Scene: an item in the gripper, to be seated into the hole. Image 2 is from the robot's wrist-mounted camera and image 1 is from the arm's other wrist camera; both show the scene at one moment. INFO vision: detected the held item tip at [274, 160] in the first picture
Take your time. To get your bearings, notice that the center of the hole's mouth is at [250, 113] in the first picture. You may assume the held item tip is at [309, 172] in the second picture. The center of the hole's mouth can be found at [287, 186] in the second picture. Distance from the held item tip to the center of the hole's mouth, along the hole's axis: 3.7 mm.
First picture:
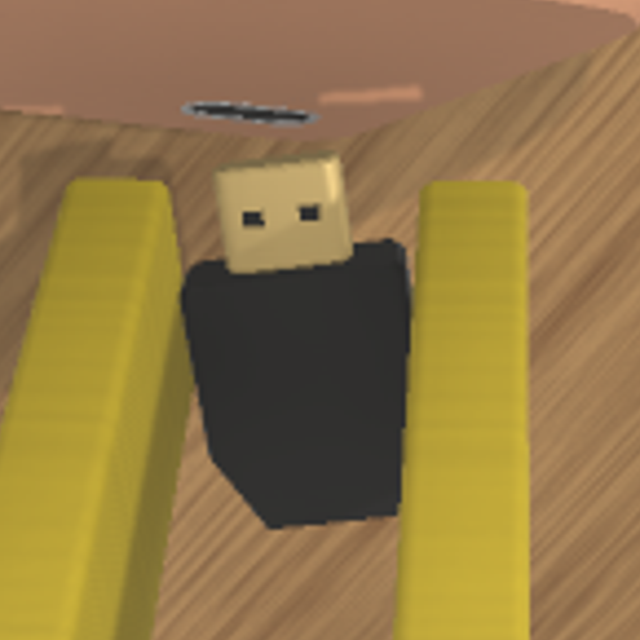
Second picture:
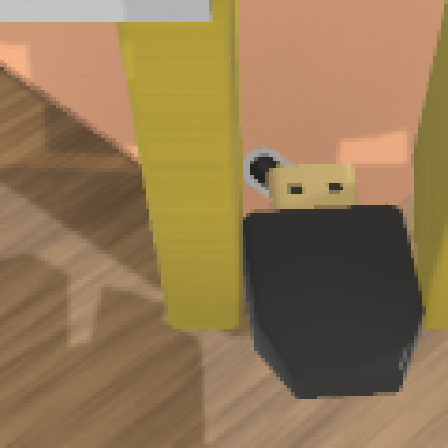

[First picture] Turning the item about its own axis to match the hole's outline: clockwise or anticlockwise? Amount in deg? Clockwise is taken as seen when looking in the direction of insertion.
37° clockwise
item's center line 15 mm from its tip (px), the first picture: [310, 375]
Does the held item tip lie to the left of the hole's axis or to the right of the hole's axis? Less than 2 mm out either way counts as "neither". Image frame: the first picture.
neither
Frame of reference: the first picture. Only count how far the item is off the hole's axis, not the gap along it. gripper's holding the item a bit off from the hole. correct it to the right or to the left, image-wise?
to the left
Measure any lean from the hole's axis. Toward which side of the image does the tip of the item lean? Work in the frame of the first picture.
Left
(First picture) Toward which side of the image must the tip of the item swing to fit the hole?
Right
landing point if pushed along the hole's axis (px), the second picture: [307, 160]
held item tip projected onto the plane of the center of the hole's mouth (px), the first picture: [273, 103]
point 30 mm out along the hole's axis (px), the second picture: [310, 297]
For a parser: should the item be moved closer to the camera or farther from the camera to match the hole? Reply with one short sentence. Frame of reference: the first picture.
It should be moved farther from the camera.
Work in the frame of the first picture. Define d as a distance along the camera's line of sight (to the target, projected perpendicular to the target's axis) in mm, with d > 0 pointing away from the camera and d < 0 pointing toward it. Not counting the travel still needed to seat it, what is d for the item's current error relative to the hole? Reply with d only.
-2.7
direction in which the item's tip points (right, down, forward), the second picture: [-0.12, -0.79, 0.60]
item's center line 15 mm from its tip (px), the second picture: [332, 293]
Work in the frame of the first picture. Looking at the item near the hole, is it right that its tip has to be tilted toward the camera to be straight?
No
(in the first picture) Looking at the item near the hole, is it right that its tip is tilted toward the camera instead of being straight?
Yes
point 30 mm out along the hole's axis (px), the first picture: [263, 576]
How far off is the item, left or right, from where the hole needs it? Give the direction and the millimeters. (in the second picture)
2.3 mm right
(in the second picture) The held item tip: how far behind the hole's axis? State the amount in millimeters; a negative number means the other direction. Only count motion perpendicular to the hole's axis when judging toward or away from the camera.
-2.0
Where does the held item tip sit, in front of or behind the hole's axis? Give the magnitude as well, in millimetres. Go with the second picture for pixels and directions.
2.0 mm in front
